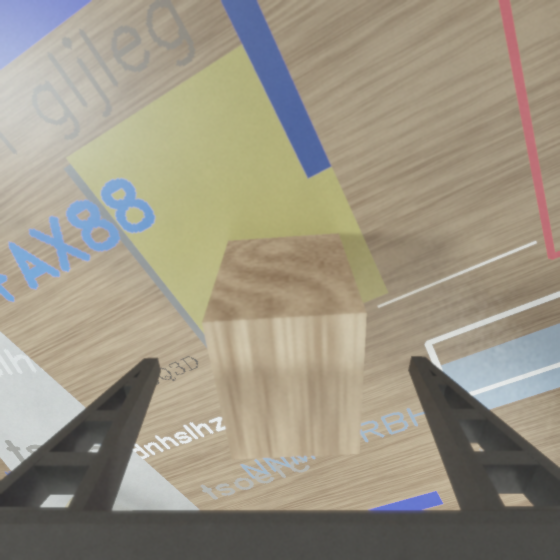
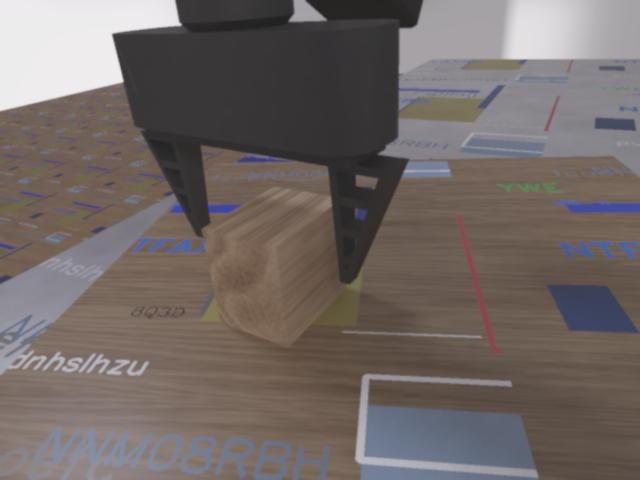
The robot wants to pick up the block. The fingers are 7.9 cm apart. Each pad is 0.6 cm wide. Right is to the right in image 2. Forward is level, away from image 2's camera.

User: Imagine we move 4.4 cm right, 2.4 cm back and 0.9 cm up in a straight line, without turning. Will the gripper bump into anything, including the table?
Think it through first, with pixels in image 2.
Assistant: Path of the gripper's tip: (268, 254) to (373, 257)
Height above the table: 2.9 cm to 3.9 cm
After 2.2 cm, a finger hits the block at (244, 204).
Answer: Yes.
